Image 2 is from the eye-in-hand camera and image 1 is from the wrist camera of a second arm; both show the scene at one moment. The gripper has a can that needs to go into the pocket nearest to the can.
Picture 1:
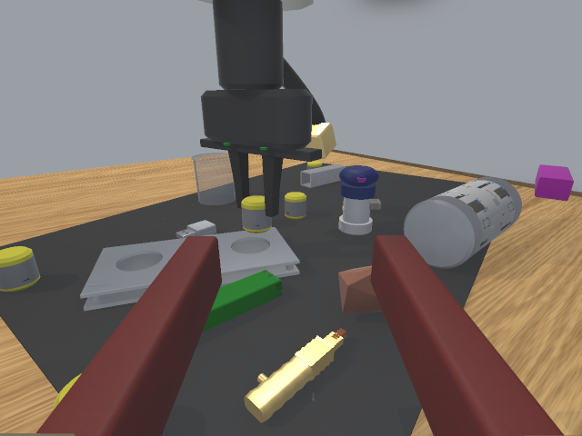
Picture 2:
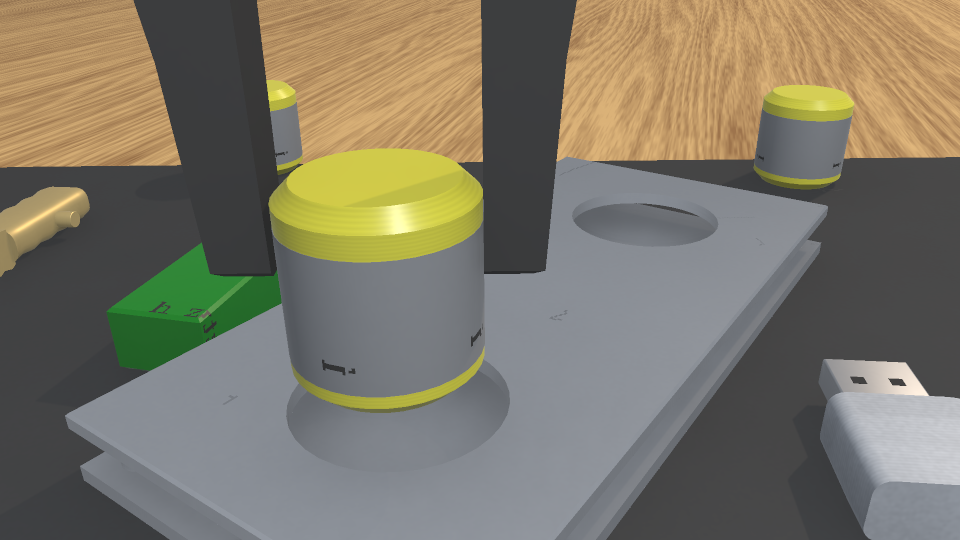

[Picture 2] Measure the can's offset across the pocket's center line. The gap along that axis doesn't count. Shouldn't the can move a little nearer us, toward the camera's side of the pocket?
No

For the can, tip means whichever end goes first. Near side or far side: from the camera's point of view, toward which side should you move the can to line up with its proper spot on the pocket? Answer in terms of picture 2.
Far side

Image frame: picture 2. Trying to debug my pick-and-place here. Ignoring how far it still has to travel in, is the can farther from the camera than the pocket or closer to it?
Closer

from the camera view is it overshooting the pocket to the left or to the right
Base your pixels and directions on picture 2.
to the left
